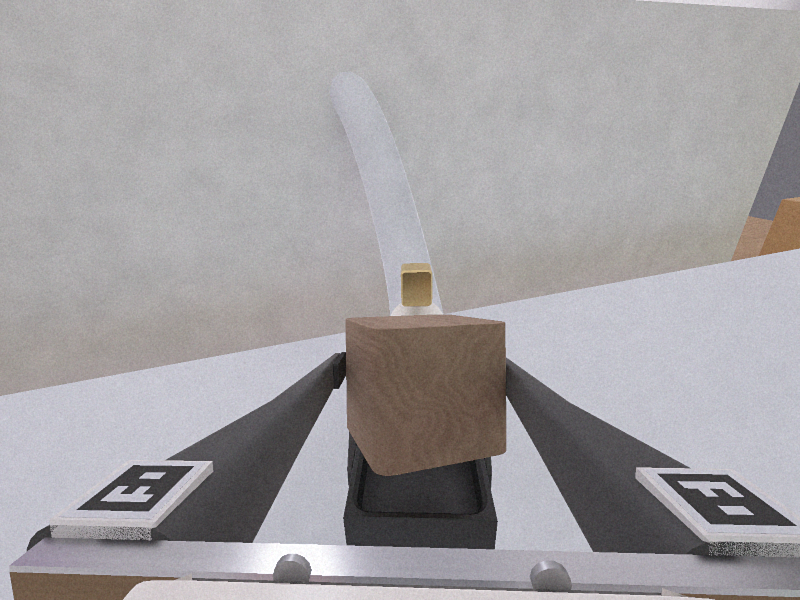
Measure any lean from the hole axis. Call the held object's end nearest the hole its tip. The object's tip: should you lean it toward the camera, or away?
away
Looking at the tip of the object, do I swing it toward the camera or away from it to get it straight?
Away
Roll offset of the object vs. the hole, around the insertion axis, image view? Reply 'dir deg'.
ccw 23
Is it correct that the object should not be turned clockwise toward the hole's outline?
No
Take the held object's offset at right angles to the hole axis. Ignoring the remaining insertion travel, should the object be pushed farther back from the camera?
Yes.
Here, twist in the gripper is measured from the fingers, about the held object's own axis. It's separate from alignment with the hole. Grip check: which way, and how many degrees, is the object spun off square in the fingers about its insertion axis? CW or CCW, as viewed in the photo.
CCW 23°
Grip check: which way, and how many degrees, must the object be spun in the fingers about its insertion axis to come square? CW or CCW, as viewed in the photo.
CW 23°
